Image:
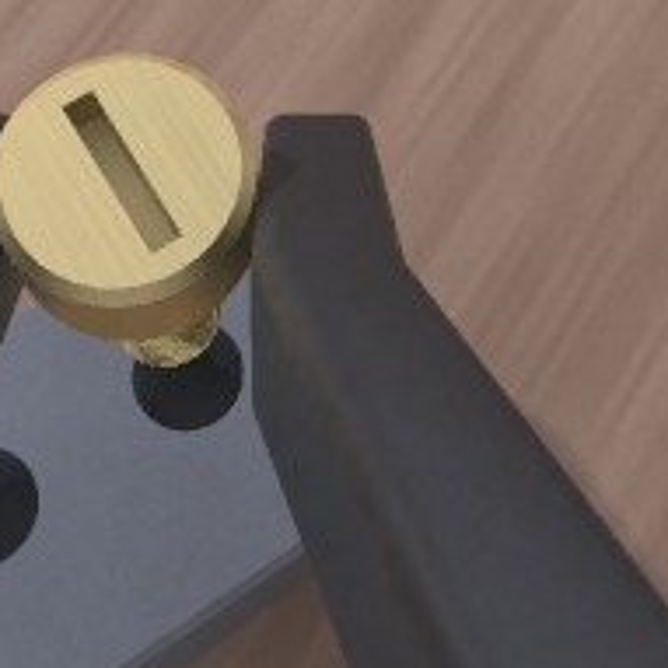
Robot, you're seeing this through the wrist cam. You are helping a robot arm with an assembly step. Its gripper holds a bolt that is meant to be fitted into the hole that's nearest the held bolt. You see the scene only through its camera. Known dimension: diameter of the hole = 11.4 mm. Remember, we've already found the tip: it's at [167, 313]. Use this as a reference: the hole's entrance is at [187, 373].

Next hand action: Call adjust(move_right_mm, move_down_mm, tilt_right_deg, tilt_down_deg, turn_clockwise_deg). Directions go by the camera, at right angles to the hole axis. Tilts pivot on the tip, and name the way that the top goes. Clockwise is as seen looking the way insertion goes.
adjust(0.1, 0.1, 0, 0, 0)
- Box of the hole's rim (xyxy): [131, 318, 243, 431]
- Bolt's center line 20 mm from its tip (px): [144, 242]
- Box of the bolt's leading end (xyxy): [114, 261, 220, 367]
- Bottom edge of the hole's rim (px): [185, 431]
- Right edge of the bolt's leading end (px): [220, 313]
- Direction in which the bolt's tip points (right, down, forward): [0.00, 0.50, 0.87]
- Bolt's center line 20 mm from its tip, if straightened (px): [143, 242]
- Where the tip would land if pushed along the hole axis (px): [186, 372]
